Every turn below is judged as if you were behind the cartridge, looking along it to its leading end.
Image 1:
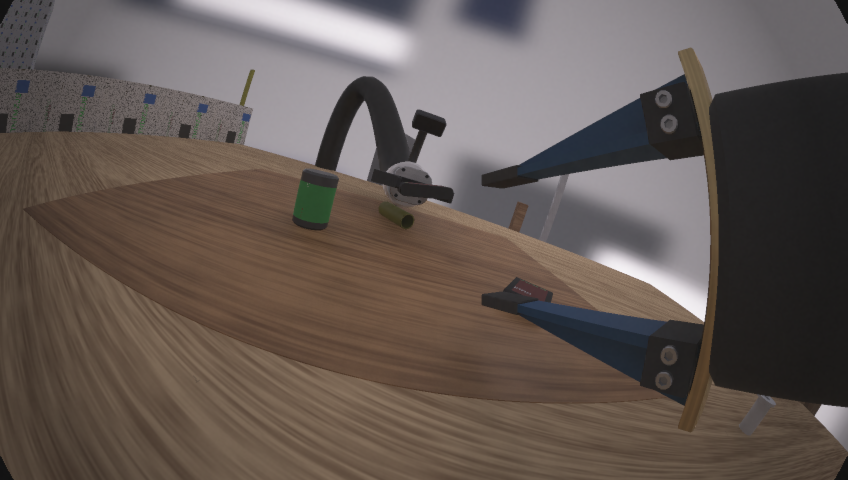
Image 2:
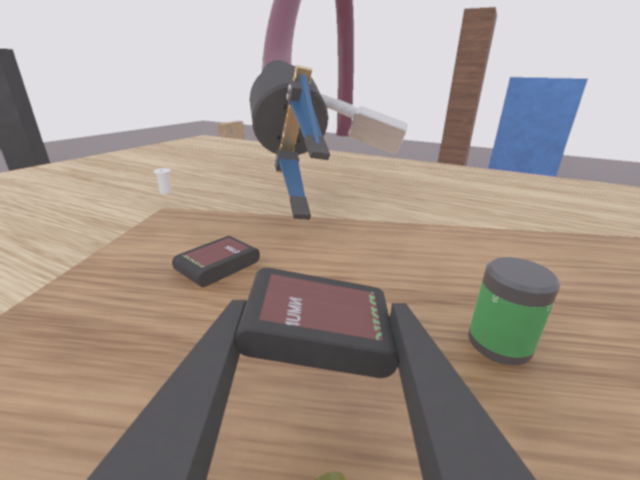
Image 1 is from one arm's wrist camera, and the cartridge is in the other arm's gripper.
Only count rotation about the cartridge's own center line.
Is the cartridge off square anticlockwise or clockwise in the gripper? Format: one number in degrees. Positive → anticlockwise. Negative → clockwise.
-11
